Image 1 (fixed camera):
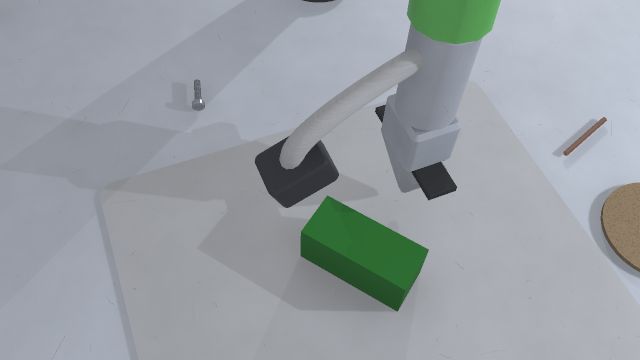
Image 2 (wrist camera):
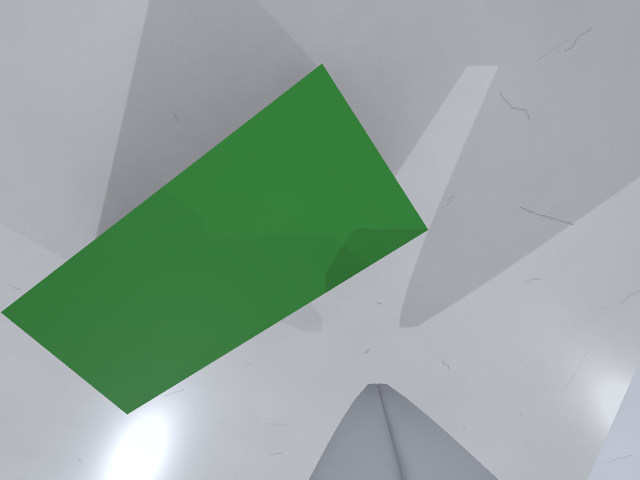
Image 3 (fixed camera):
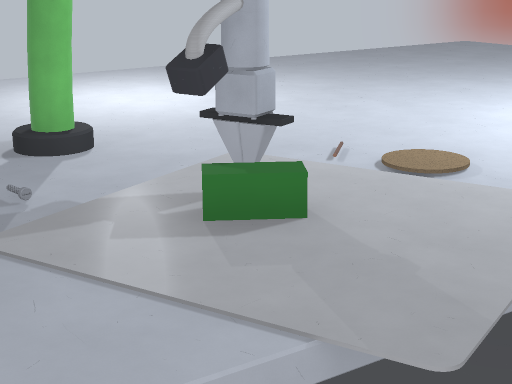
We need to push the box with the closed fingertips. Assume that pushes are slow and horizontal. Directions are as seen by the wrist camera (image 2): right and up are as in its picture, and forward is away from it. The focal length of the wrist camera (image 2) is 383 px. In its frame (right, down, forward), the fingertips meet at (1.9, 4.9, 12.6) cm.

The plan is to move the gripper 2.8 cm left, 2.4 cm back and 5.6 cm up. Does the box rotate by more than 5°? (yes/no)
yes

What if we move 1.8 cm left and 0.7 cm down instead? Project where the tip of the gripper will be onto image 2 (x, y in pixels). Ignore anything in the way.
(321, 409)
